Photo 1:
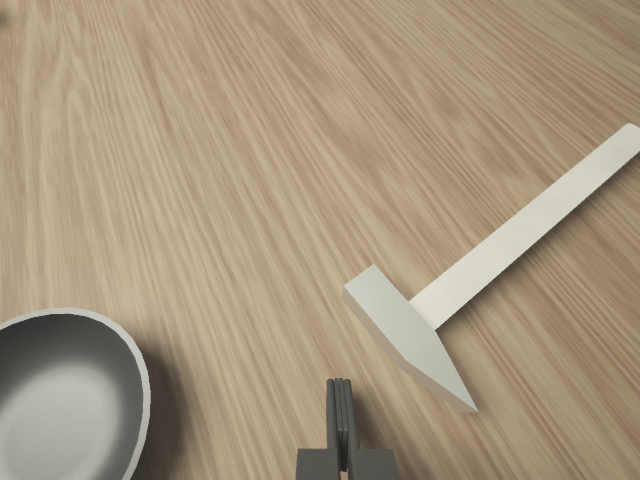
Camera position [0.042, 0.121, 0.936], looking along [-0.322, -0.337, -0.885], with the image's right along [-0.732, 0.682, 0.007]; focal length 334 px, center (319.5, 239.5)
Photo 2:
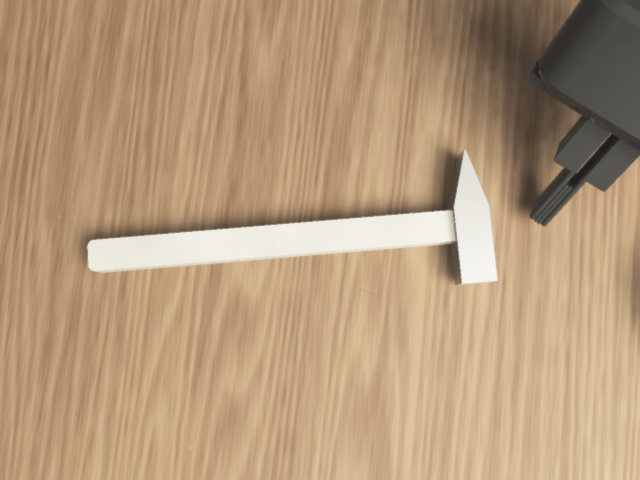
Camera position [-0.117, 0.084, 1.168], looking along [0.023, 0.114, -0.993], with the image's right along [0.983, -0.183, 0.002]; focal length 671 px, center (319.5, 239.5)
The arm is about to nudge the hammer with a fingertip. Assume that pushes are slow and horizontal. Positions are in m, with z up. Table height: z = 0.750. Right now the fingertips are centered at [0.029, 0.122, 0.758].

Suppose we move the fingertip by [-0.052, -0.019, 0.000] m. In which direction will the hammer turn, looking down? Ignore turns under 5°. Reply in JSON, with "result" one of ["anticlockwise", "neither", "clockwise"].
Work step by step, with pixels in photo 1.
The push goes from [338, 395] to [381, 298].
In photo 1, it goes mostly up.
The center of mass is at [422, 308].
The push's line passes left of the center of mass.
Pushing up, left of the center of mass, turns it clockwise.
Answer: {"result": "clockwise"}
